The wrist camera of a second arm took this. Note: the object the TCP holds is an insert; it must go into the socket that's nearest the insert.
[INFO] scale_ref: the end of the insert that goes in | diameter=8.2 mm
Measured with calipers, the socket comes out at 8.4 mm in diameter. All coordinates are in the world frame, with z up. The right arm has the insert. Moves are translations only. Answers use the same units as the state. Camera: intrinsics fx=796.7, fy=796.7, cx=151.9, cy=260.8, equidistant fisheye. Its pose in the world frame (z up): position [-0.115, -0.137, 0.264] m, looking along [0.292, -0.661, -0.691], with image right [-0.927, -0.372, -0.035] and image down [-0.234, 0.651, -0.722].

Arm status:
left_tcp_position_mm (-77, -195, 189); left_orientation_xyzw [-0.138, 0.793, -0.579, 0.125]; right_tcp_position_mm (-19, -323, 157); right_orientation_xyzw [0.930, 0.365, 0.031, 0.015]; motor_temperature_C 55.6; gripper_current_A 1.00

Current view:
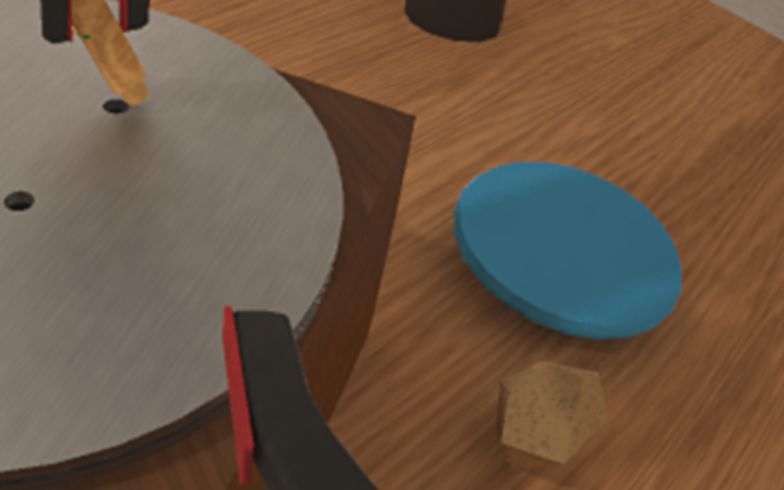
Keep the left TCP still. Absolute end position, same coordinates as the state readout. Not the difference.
(-77, -195, 189)

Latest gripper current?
1.00 A
